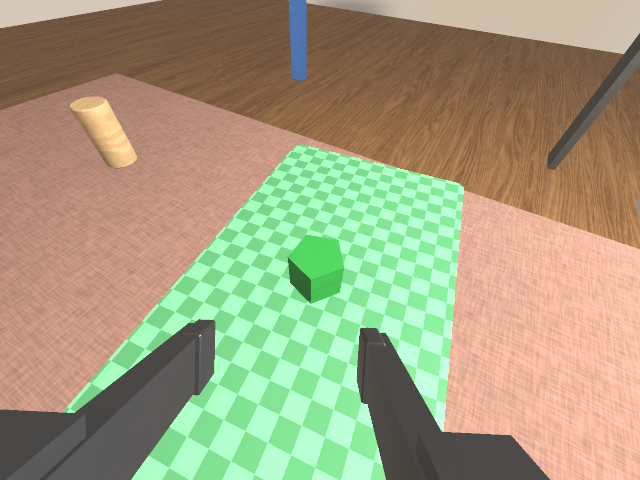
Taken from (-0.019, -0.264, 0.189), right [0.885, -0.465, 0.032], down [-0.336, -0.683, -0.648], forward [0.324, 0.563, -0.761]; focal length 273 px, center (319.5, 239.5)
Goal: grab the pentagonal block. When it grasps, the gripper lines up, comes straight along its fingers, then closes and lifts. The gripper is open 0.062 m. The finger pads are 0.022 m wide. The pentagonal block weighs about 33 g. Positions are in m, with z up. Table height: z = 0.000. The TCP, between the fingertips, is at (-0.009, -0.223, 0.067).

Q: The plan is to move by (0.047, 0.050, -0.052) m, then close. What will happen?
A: It's held firmly, and lifts cleanly.

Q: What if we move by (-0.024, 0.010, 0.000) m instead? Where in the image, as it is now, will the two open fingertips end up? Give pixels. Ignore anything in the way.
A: (151, 351) and (297, 359)

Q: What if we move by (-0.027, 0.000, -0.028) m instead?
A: (173, 393) and (302, 399)

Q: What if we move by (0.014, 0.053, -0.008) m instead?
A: (220, 258) and (326, 264)

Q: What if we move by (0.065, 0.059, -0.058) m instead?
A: (298, 267) and (376, 271)
